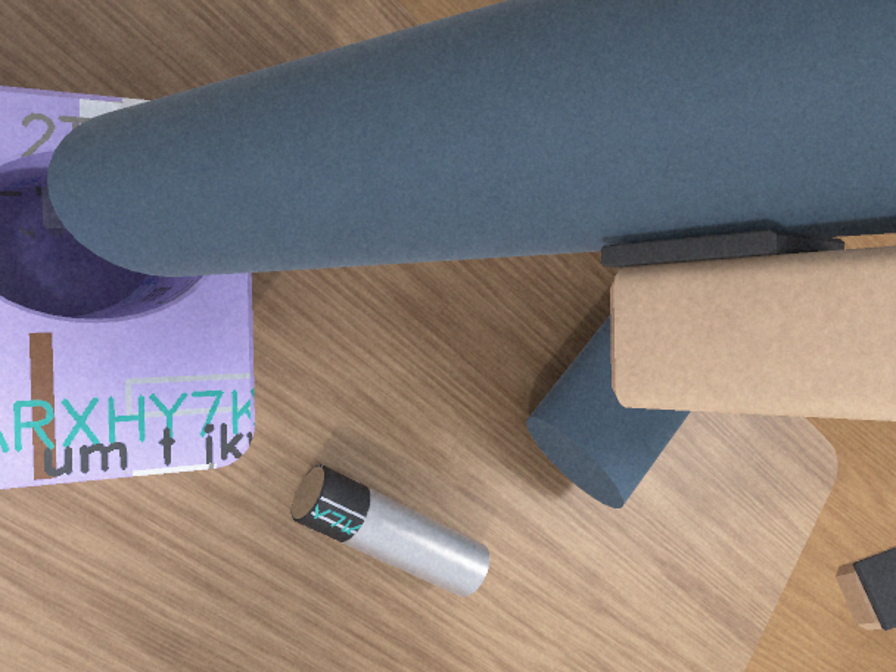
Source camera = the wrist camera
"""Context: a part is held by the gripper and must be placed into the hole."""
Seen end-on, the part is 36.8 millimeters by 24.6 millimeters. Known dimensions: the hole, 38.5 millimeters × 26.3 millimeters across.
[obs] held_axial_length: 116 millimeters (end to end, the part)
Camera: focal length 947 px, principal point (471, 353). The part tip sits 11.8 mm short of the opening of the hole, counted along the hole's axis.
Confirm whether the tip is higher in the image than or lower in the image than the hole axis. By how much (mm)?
higher, 6 mm

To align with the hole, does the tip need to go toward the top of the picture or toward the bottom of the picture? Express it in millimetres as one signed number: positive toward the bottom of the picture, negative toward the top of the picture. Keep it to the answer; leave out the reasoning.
6

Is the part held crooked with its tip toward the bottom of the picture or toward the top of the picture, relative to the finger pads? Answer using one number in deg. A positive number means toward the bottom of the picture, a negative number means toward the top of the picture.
-1

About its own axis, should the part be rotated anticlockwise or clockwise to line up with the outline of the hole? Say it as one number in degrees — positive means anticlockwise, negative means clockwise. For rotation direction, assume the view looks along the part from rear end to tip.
1

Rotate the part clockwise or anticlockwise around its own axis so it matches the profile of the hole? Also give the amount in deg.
anticlockwise, 1°

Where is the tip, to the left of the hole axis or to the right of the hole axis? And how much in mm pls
right, 9 mm

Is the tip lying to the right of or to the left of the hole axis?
right

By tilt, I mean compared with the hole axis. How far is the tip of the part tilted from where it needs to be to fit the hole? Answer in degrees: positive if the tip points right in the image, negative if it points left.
-19°

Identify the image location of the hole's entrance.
(94, 234)

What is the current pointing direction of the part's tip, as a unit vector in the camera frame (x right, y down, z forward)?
[-0.77, -0.02, 0.64]

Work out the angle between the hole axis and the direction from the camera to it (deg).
10°

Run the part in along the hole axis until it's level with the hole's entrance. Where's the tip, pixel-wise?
(151, 202)
